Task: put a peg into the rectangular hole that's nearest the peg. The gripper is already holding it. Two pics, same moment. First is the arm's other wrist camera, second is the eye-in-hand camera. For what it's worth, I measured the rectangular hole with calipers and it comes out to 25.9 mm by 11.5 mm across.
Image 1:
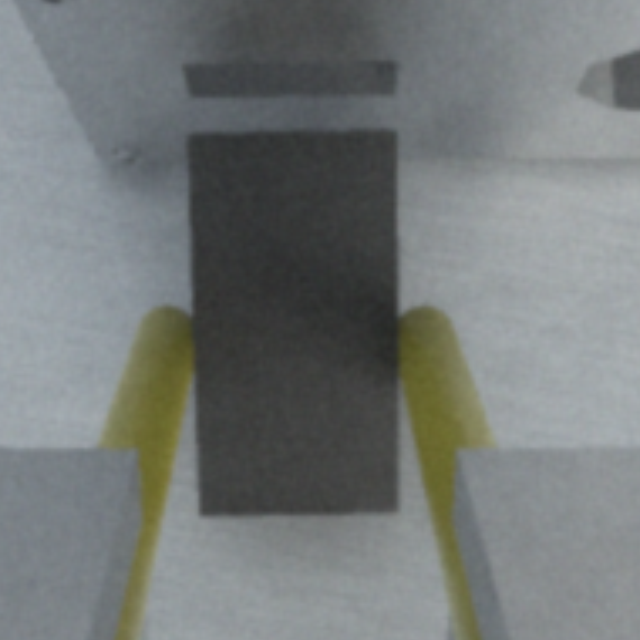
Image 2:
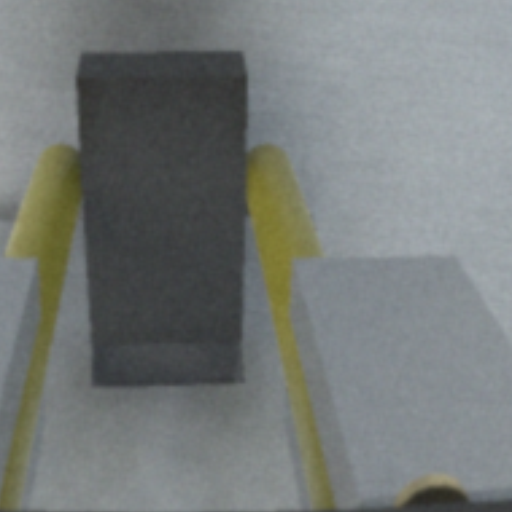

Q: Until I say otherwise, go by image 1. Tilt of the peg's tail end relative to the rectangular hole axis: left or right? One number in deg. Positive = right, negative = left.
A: 1
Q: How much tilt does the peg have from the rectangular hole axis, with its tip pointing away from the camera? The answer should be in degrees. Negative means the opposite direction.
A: -21
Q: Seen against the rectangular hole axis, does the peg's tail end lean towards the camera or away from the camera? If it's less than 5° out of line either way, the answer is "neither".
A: away
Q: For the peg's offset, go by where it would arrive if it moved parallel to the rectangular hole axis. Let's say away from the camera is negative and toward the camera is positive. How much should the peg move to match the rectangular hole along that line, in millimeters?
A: +3.0 mm
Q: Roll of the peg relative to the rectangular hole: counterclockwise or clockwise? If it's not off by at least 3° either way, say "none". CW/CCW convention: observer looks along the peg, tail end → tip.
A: none
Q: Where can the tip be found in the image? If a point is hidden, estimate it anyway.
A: (292, 131)
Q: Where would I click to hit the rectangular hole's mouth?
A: (291, 79)
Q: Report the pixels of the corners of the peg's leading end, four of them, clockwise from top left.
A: (187, 135), (193, 131), (390, 128), (397, 131)
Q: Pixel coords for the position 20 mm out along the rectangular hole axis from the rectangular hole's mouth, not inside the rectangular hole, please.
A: (291, 238)
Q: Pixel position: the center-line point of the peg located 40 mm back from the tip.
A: (297, 447)
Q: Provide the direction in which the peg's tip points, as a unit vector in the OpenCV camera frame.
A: [-0.02, -0.99, -0.14]
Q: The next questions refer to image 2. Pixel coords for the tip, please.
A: (166, 325)
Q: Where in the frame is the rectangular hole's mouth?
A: (167, 357)
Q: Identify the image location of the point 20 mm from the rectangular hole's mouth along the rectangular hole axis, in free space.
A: (167, 290)
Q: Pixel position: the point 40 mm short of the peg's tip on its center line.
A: (162, 109)
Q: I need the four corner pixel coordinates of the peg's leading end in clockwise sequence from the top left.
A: (94, 308), (238, 306), (242, 342), (91, 344)
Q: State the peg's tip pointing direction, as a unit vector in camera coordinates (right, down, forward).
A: [0.02, 0.92, 0.40]
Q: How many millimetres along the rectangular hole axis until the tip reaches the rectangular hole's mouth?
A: 5.6 mm
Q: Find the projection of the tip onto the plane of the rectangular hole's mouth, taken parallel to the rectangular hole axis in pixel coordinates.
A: (166, 342)
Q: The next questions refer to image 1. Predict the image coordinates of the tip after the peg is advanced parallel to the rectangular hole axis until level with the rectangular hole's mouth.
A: (292, 88)
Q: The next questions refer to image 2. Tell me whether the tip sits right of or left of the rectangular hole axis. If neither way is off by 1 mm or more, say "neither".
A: neither
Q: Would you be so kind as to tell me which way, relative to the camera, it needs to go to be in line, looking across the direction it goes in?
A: Toward the camera
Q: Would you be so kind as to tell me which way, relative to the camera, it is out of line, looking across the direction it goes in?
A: Away from the camera
